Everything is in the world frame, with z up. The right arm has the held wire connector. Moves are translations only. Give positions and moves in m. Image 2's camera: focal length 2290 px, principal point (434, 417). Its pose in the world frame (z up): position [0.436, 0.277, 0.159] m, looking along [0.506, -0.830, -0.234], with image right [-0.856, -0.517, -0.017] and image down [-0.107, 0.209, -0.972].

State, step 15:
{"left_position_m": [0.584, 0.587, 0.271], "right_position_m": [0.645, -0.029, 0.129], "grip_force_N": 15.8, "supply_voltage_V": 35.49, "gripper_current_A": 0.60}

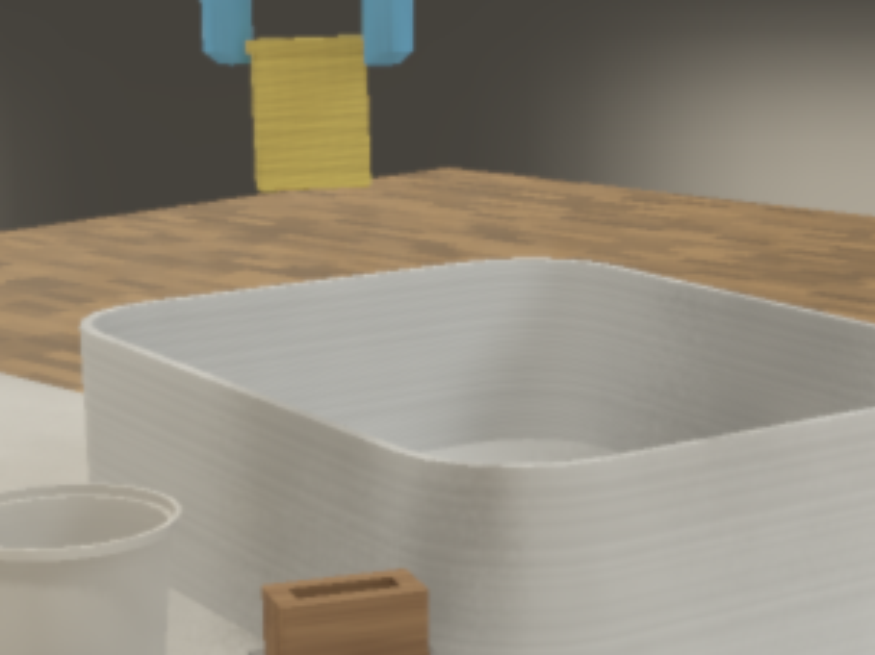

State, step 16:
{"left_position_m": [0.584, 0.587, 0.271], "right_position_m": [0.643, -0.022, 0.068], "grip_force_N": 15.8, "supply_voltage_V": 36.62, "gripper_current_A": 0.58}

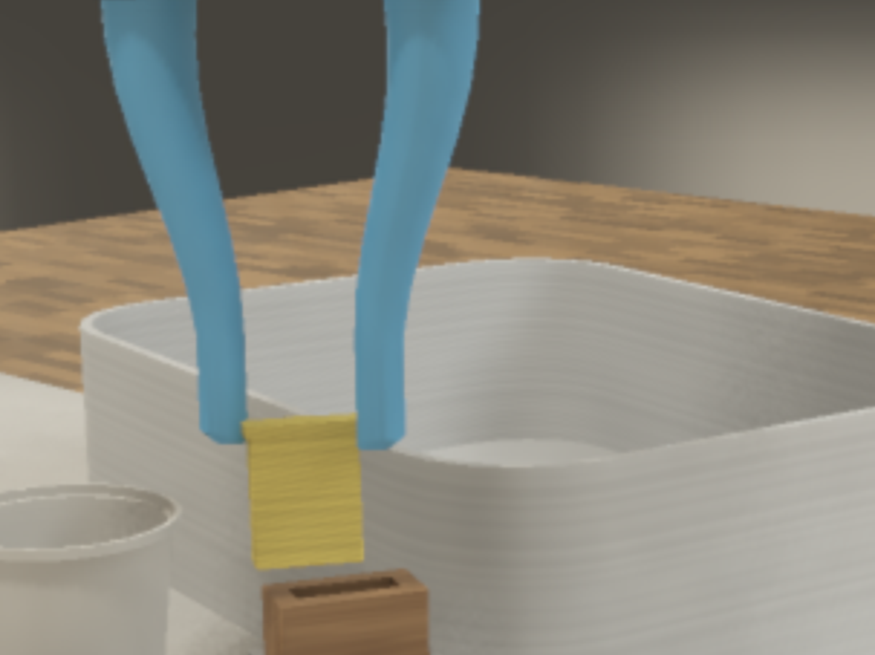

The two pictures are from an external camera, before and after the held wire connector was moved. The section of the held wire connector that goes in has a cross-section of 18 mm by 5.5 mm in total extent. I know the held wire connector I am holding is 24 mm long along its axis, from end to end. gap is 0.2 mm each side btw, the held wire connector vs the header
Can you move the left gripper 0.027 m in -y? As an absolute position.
[0.584, 0.560, 0.271]

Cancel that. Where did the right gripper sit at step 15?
[0.645, -0.029, 0.129]
